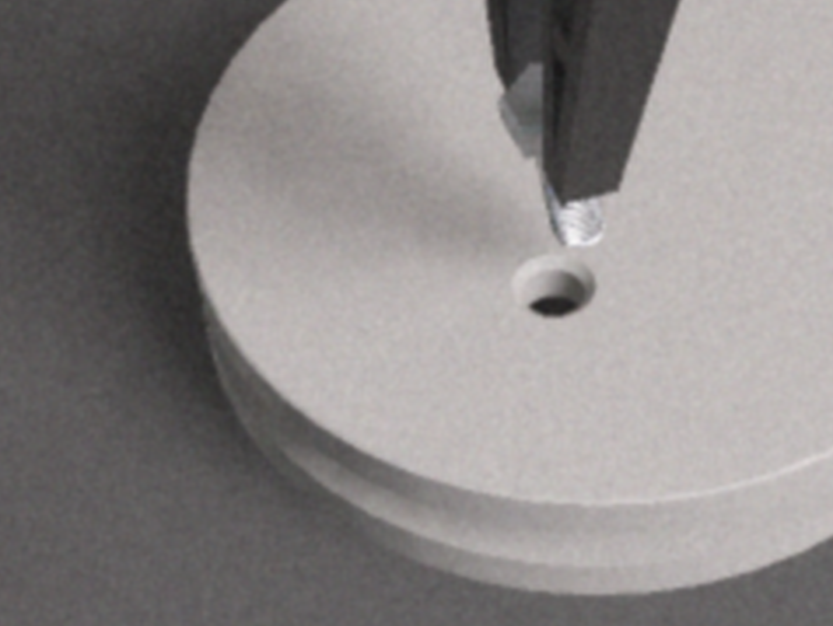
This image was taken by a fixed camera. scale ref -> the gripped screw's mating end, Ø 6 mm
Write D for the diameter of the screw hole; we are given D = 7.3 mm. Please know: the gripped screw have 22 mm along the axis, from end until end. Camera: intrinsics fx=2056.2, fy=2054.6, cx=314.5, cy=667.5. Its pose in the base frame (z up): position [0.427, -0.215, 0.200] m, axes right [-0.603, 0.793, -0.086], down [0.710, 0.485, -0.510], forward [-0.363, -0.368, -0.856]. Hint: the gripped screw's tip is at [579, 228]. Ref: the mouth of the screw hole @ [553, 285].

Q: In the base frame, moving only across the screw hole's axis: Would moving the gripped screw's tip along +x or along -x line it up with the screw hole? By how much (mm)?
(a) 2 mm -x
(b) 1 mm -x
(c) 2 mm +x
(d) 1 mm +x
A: c

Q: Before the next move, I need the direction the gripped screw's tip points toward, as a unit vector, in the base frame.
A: [-0.15, 0.11, -0.98]

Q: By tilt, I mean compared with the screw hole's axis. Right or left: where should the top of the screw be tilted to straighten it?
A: right

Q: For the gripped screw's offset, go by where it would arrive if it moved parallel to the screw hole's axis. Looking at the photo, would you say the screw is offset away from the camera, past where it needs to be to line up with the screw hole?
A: Yes

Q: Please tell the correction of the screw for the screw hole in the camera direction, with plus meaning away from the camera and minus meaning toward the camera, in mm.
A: -1 mm
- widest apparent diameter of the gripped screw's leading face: 52 px
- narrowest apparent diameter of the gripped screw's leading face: 40 px
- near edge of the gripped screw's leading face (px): [579, 249]
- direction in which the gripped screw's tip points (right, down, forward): [0.26, 0.45, 0.86]
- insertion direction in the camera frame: [0.09, 0.51, 0.86]
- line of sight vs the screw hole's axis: 41°
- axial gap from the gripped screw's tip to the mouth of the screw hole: 8 mm
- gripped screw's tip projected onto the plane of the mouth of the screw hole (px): [577, 279]
